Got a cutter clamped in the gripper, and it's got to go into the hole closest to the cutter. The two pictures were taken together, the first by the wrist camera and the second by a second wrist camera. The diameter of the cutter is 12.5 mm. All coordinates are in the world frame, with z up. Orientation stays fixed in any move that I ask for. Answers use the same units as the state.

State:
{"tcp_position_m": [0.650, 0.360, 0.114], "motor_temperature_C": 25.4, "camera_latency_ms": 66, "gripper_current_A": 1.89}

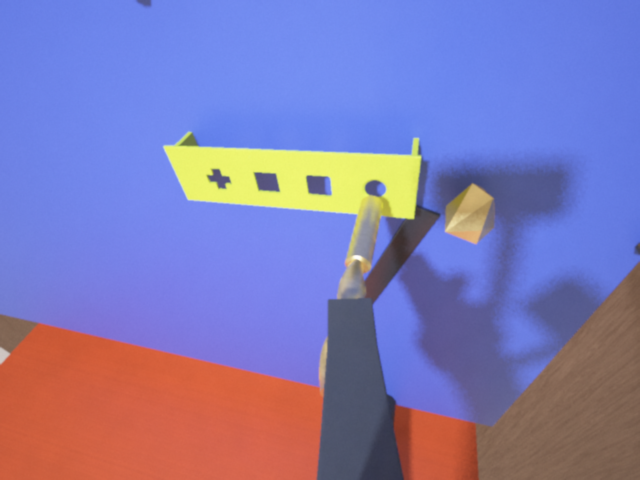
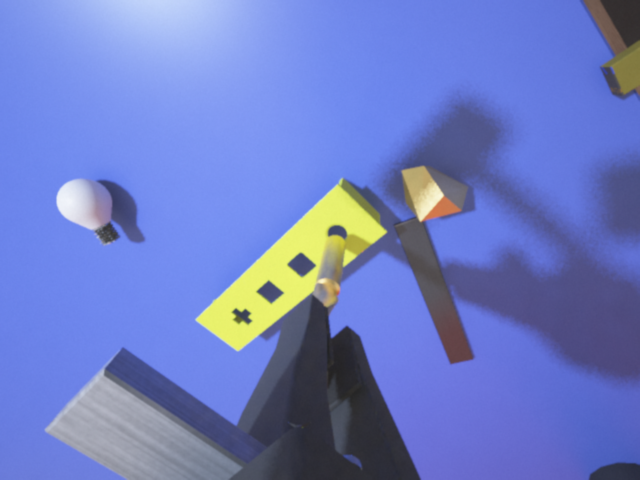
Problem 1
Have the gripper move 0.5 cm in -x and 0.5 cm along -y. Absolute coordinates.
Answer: [0.645, 0.355, 0.114]
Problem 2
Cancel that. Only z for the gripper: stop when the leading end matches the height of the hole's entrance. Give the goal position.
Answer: [0.650, 0.360, 0.102]
